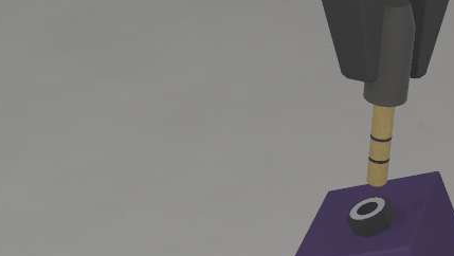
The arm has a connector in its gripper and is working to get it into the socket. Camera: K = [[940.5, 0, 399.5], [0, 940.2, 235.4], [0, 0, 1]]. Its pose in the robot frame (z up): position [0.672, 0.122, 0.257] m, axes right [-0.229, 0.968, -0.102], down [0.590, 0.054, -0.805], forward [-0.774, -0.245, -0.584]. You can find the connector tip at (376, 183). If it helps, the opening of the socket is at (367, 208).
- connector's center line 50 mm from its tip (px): (391, 32)
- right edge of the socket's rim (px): (377, 203)
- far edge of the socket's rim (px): (365, 203)
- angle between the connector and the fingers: 18 degrees
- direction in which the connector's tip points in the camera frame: [-0.10, 0.81, 0.58]
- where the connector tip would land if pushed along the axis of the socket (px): (382, 197)
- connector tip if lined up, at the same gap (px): (361, 194)
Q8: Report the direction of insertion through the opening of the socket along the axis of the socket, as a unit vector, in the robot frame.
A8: [0.00, 0.25, -0.97]
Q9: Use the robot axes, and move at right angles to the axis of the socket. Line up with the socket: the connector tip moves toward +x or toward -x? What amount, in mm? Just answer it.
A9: +x, 5.0 mm
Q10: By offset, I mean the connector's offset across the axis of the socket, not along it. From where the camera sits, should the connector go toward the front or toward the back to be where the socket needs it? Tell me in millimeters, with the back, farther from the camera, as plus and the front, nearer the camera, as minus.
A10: -2.7 mm
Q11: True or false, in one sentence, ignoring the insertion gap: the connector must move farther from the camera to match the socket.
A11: False, it must not move farther from the camera.
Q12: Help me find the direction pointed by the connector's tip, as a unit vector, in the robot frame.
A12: [0.05, -0.19, -0.98]
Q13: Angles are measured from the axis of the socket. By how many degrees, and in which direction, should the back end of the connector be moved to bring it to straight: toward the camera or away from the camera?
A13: 10°, away from the camera
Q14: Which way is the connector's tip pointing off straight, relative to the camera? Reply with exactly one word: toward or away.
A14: away
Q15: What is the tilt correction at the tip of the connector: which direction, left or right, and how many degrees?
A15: Right, 24°
